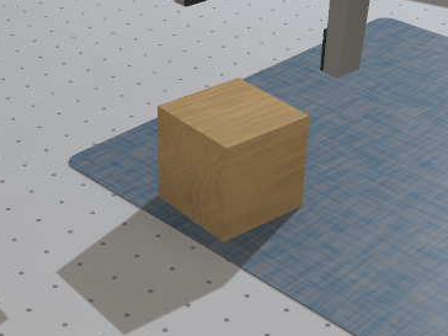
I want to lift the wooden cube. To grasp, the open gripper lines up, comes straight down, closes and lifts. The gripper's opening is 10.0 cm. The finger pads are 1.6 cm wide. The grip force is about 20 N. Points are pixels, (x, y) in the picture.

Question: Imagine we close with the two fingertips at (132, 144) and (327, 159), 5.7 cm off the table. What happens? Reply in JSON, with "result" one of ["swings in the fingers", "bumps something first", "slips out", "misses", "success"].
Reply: {"result": "slips out"}
